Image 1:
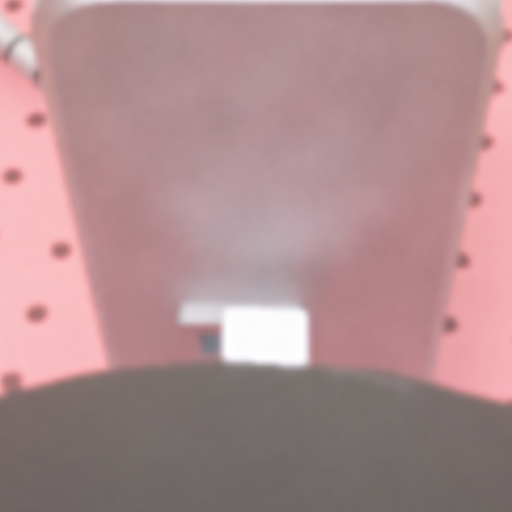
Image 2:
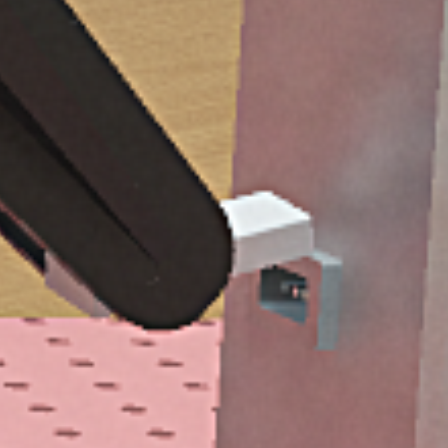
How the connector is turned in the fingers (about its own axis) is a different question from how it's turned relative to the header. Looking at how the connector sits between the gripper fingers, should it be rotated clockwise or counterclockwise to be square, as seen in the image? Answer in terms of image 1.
Counterclockwise
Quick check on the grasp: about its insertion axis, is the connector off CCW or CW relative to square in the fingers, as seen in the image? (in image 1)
CW
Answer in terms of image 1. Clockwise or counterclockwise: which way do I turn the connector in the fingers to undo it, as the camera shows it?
counterclockwise
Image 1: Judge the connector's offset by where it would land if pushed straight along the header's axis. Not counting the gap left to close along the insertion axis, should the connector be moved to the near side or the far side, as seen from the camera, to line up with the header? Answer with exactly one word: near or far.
far
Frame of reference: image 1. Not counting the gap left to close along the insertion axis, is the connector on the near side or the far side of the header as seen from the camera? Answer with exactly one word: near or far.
near
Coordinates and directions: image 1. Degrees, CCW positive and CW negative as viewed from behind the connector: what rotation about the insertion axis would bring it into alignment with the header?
7°
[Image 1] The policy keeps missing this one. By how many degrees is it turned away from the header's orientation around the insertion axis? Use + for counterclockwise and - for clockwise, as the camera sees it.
-7°
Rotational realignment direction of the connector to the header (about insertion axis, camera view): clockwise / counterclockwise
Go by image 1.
counterclockwise
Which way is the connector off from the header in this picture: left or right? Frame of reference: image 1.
right
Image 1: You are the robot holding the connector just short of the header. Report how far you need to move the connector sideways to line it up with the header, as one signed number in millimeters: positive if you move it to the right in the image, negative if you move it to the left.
-2.5 mm
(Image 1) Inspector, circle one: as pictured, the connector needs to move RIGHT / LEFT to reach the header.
Left
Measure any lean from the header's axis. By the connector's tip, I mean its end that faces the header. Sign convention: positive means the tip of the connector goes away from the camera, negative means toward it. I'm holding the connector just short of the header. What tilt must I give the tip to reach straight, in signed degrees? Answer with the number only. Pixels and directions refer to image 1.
11
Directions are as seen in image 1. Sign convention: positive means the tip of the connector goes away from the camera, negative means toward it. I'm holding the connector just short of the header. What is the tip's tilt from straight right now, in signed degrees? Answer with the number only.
-11
